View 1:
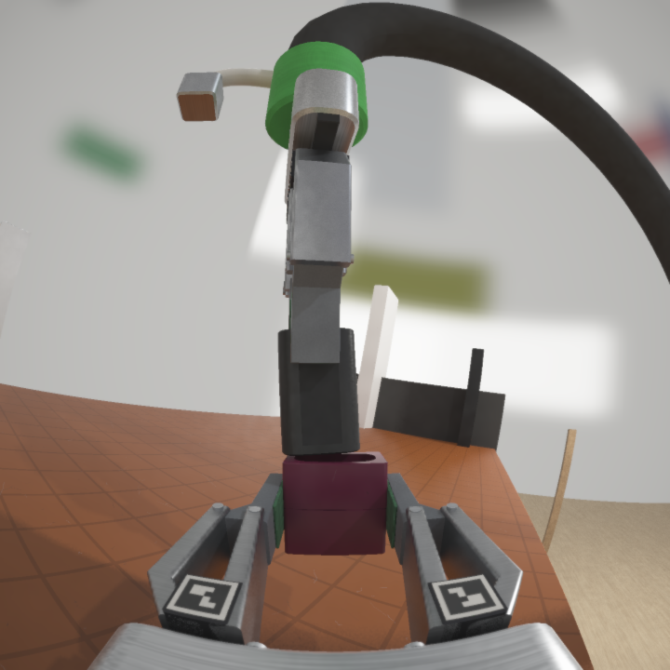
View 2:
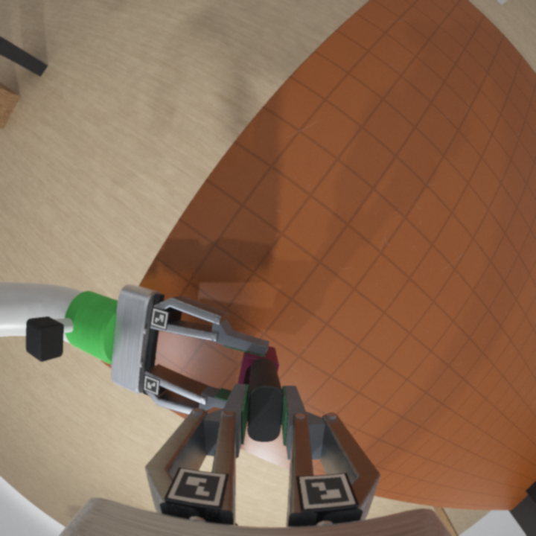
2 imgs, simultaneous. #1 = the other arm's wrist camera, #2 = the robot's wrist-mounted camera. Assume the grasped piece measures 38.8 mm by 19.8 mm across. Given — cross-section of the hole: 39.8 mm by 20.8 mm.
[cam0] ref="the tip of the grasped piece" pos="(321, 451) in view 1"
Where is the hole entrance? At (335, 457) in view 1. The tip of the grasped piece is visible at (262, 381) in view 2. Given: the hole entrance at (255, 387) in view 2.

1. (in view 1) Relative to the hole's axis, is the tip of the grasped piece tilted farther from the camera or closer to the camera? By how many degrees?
0 deg

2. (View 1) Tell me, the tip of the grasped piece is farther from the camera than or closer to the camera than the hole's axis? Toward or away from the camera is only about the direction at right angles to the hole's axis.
Farther

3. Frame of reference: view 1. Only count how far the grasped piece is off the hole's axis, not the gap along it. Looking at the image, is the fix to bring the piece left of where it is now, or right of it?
The fix is to bring it right.

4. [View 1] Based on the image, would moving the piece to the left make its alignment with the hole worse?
Yes

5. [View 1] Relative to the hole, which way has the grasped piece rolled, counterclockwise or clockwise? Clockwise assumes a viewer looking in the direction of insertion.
Counterclockwise

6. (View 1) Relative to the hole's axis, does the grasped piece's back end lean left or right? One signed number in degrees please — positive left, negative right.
3

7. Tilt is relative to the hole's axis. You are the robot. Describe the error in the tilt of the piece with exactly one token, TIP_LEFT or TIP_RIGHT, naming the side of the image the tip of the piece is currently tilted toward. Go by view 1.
TIP_RIGHT

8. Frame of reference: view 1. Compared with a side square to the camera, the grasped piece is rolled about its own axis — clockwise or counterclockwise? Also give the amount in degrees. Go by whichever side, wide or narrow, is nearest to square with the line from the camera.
5 deg counterclockwise
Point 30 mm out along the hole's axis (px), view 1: (335, 397)
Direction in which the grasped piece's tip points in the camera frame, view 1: [0.05, 0.99, -0.16]
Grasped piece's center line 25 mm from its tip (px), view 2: (263, 393)
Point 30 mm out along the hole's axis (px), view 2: (255, 403)
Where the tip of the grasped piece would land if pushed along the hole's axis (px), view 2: (262, 380)
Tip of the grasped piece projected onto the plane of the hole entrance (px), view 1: (321, 455)

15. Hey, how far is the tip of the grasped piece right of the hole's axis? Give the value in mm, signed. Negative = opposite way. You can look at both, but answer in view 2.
5

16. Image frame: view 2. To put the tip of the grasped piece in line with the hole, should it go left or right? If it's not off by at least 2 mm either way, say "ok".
Left

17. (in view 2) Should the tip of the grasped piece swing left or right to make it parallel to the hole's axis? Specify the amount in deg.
1 deg right
